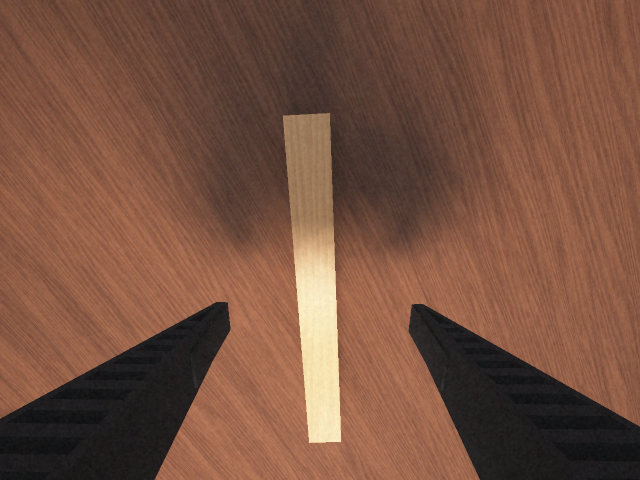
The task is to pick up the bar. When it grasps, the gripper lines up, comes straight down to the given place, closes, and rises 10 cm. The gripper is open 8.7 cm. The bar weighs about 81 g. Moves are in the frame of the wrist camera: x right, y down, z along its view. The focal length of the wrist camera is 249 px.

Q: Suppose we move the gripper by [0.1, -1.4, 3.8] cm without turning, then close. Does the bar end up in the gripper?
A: Yes

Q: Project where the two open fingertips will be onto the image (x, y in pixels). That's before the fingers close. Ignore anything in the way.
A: [252, 276] and [389, 277]

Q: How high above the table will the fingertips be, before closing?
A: 1.5 cm
